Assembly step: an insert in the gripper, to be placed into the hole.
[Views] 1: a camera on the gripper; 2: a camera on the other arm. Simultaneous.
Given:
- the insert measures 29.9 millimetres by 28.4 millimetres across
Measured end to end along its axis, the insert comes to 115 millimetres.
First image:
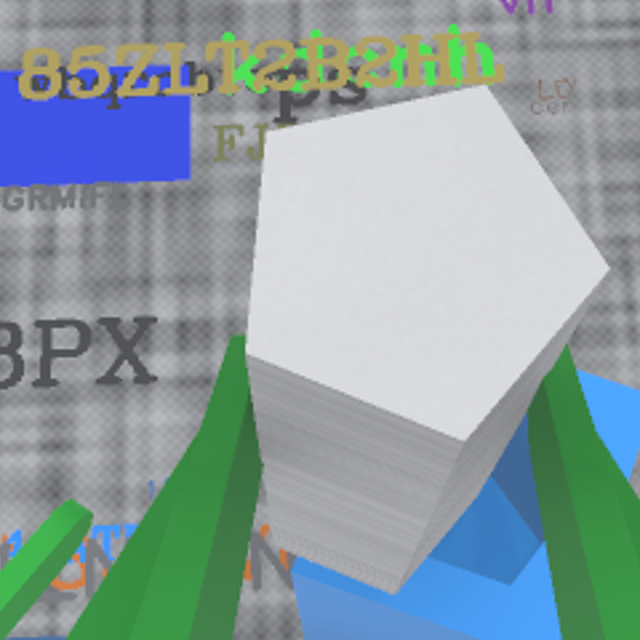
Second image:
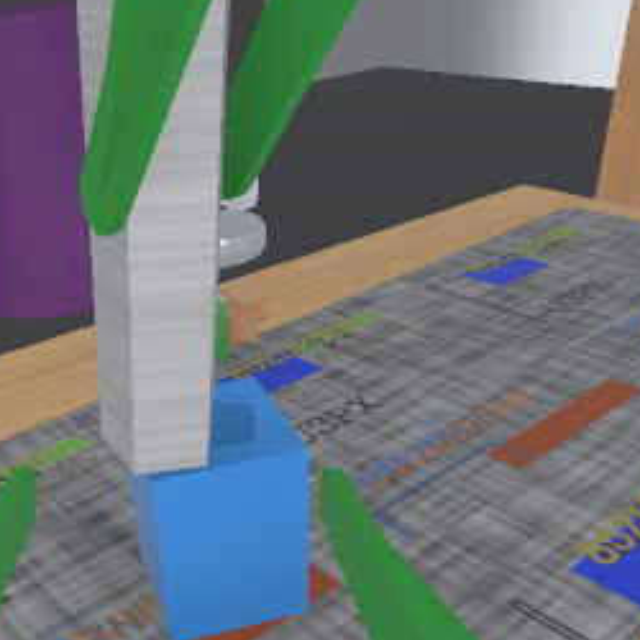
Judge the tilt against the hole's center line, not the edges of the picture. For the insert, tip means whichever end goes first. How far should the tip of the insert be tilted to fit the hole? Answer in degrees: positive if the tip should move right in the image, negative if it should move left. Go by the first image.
+3°
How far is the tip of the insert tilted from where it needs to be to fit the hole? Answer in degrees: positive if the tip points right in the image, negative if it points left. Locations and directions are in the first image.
-3°
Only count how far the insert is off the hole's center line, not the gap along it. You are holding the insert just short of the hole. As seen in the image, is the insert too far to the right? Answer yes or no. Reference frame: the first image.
No
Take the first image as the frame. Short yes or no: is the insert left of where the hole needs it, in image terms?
Yes
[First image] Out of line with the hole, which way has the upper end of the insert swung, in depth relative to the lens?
Toward the lens
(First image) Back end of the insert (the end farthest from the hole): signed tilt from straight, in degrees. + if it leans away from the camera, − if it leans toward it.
-7°
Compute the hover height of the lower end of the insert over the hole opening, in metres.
0.0021 m
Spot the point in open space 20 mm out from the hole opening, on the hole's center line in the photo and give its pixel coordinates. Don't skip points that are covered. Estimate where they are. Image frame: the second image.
(201, 358)
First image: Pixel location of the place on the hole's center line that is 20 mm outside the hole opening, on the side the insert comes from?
(484, 439)
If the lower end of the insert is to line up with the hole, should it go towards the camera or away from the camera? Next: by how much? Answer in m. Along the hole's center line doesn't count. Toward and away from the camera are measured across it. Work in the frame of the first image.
away, 0.0029 m
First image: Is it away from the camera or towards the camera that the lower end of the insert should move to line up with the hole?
away
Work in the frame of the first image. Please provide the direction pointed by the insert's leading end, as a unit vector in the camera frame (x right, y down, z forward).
[-0.05, 0.26, 0.97]
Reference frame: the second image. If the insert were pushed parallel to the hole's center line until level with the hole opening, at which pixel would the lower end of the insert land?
(162, 447)
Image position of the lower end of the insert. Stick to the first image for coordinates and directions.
(368, 488)
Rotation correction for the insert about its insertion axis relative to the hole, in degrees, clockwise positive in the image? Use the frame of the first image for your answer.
-2
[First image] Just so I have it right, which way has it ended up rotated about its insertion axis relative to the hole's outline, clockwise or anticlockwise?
Clockwise
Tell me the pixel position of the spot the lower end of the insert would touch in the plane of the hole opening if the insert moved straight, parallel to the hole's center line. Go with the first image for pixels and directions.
(368, 492)
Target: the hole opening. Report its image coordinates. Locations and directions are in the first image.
(477, 482)
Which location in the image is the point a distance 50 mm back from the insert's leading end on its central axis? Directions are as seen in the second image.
(160, 260)
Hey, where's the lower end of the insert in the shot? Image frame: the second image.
(161, 440)
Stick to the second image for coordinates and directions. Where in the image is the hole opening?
(207, 424)
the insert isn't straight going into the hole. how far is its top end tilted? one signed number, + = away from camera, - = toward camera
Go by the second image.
-5°
